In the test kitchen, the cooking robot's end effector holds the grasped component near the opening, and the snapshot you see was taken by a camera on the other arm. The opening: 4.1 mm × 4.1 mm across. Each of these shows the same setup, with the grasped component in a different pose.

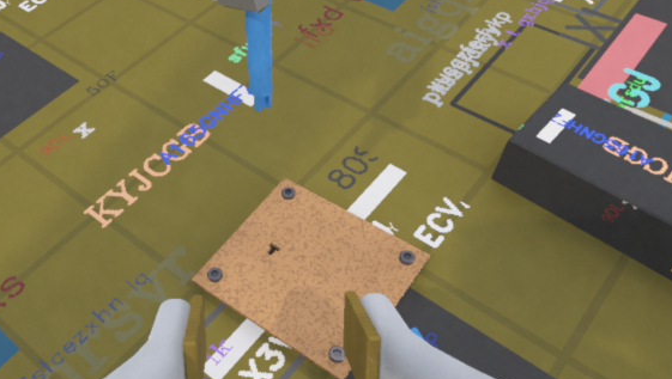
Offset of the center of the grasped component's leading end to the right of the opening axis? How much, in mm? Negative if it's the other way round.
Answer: 0
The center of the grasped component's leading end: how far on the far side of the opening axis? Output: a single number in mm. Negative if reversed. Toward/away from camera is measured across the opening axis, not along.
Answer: 1
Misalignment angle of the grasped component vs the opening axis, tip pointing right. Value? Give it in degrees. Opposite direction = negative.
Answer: -2

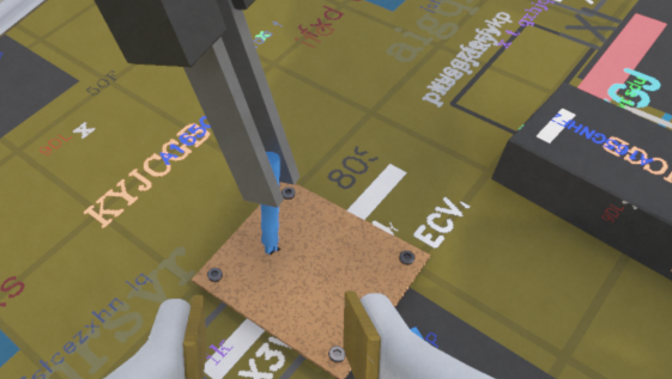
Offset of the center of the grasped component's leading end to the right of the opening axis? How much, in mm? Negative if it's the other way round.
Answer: -1
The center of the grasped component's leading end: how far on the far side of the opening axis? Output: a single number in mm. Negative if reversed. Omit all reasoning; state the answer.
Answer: -1
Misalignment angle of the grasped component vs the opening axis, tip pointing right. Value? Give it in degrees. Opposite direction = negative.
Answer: -3

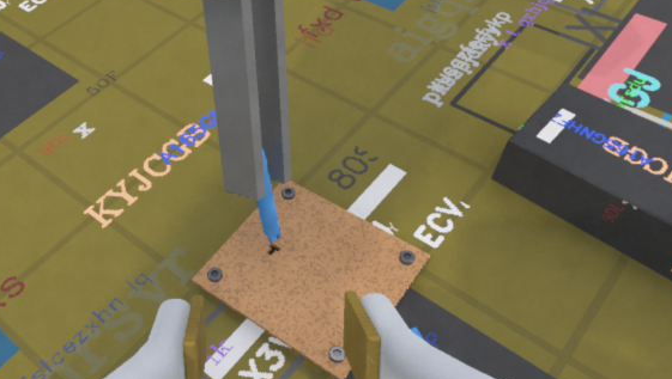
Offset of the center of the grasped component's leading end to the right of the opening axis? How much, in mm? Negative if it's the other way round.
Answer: 1
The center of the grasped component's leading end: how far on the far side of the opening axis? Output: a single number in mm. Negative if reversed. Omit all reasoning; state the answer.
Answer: 1
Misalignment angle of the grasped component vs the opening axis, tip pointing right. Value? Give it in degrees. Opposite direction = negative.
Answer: 5

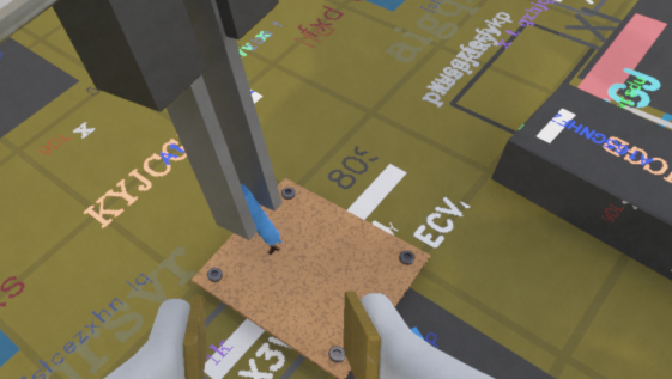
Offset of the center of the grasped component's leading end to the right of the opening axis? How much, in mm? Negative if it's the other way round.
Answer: 1
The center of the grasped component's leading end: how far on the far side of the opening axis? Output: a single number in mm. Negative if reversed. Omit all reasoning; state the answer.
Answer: -1
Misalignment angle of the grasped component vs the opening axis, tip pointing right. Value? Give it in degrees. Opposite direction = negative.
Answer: 12

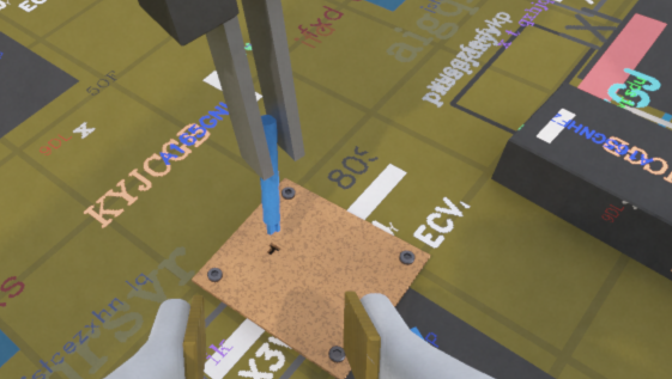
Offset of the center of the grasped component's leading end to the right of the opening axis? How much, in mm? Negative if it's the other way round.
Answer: 0
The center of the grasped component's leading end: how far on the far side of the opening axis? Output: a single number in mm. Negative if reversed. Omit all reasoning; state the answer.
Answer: 1
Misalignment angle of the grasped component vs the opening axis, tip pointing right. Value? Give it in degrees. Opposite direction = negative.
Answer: -1

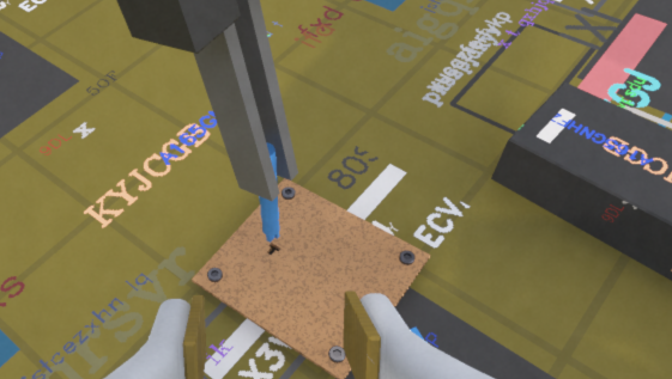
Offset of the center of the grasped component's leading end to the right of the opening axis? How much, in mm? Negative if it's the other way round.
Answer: 0
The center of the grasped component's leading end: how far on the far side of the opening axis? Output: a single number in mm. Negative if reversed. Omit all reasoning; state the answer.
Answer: 0
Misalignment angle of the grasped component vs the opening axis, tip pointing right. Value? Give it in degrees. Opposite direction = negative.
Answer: 0
